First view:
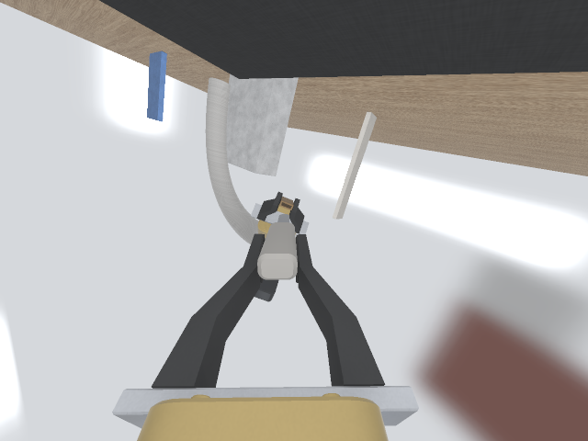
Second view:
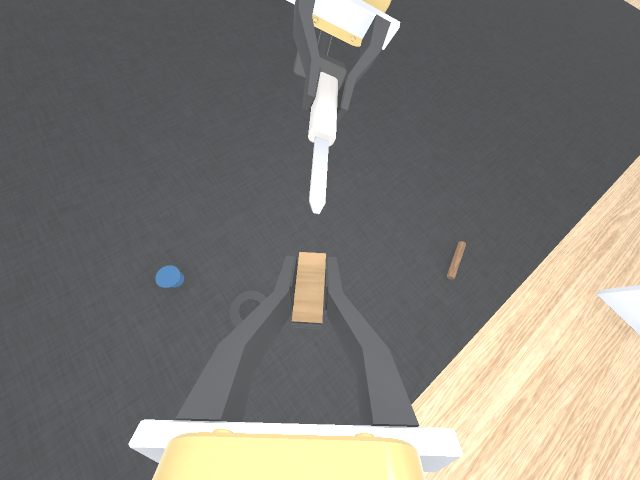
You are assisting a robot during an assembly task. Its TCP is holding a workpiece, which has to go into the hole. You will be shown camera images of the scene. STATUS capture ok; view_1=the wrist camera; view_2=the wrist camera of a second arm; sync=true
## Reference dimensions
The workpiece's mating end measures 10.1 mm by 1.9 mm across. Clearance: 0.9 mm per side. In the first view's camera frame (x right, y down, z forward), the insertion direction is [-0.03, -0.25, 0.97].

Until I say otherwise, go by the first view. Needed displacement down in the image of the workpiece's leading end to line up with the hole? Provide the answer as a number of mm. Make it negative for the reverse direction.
-5.0
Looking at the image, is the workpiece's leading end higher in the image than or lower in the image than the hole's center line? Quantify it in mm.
Lower, 5.0 mm
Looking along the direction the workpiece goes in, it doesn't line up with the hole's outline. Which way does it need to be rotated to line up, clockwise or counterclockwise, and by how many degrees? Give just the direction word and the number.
clockwise 21.1
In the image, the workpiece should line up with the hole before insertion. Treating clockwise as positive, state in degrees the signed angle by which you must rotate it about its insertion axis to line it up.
+21.1°
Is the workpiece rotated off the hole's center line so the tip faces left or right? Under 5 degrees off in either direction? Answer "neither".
neither
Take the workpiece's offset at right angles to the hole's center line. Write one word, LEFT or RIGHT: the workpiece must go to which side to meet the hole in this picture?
RIGHT
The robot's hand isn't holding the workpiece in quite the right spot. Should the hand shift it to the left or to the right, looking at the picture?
It should shift it to the right.
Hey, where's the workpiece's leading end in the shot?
[284, 214]
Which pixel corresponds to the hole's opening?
[286, 205]
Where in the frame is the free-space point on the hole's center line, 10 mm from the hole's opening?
[286, 207]
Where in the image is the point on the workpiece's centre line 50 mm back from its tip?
[282, 226]
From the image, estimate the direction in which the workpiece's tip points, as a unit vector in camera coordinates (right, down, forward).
[-0.02, -0.25, 0.97]
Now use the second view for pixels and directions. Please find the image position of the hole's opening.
[313, 254]
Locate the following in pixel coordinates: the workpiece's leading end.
[316, 213]
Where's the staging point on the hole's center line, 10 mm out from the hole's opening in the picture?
[314, 238]
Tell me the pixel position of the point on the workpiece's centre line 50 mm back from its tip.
[321, 150]
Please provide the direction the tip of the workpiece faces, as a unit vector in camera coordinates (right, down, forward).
[-0.06, 0.92, -0.40]
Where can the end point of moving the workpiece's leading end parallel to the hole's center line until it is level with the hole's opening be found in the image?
[313, 251]
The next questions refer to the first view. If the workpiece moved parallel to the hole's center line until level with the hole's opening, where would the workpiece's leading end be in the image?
[285, 209]
